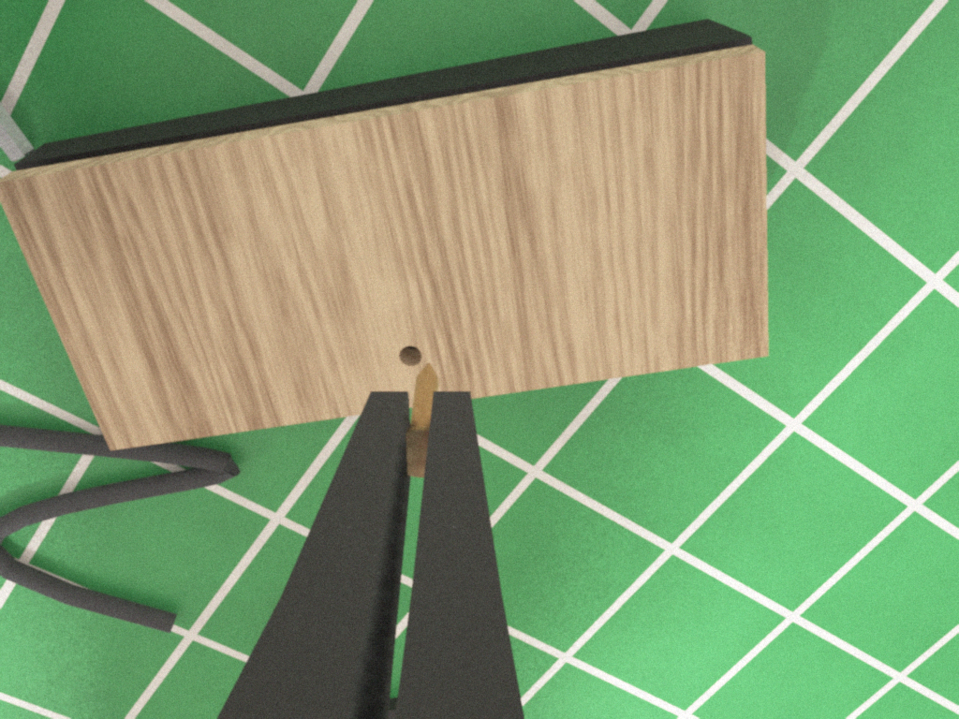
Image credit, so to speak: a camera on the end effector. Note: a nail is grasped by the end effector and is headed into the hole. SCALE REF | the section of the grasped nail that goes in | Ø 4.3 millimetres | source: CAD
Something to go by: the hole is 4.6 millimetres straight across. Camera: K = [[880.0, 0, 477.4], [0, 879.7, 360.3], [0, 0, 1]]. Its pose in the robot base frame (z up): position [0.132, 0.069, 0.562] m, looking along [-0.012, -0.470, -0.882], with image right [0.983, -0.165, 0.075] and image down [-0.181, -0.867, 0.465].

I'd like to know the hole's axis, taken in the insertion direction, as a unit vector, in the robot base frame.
[0.08, 0.00, -1.00]
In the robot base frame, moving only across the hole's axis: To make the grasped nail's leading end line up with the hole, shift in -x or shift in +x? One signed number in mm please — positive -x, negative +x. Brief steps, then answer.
Move right ≈ -3.8 mm, along [0.95, -0.30, 0.07]
Move away from the camera ≈ 1.7 mm, along [-0.30, -0.95, -0.02]
x: -3.8 × 0.95 + 1.7 × -0.3 = -4.1 mm
=> 4.1
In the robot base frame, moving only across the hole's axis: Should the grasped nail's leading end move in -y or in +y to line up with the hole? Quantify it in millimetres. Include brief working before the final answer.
Move right ≈ -3.8 mm, along [0.95, -0.30, 0.07]
Move away from the camera ≈ 1.7 mm, along [-0.30, -0.95, -0.02]
y: -3.8 × -0.3 + 1.7 × -0.95 = -0.5 mm
=> -y, 0.5 mm
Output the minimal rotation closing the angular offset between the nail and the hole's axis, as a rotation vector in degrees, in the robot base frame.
[0, 0, 0]
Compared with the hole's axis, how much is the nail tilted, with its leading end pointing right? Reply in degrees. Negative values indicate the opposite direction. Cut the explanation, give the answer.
0
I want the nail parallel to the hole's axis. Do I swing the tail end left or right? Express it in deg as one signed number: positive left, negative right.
0
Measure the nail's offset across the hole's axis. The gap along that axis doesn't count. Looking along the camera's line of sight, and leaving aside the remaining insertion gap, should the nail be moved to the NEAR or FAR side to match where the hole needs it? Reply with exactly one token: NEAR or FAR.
FAR
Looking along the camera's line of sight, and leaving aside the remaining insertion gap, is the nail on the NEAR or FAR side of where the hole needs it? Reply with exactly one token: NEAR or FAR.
NEAR
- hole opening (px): (410, 356)
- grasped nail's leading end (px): (428, 364)
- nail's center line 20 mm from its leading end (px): (423, 419)
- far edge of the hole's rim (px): (409, 366)
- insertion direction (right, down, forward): [0.00, -0.48, 0.88]
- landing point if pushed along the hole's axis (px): (430, 351)
